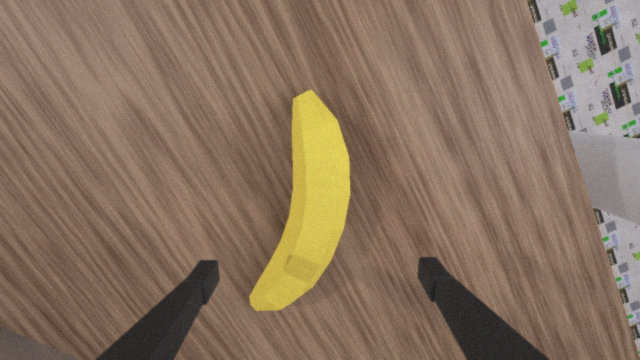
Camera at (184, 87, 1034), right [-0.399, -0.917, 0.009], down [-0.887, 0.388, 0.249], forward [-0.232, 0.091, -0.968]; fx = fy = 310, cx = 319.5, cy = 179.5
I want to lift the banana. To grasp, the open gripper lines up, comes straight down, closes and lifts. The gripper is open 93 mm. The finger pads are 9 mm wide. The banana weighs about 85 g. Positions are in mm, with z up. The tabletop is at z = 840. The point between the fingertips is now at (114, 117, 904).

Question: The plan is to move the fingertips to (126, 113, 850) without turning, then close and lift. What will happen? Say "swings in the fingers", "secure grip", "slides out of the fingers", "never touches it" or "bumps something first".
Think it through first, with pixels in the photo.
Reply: Open fingertips: (241, 205) and (390, 204)
Their height above the table: 10 mm
Way in: clear.
The fingers overlap it by 20 mm from their tips.
Width at the pads: 35 mm
Once gripped, the pads press on it about 10° from head-on.
Weight: about 85 g
Center of mass: (307, 219), 11 mm horizontally from the middle of where it's gripped
The pads can hold that.
Answer: secure grip

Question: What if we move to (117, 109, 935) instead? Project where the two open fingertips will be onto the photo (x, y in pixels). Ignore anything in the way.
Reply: (208, 301) and (462, 297)

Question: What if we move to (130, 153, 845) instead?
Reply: (185, 221) and (328, 219)

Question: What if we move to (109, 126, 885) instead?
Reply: (219, 264) and (393, 262)

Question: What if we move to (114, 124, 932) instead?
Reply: (180, 316) and (424, 313)

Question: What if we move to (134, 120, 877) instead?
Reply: (211, 214) and (384, 212)

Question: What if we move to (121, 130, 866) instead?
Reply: (213, 233) and (372, 231)
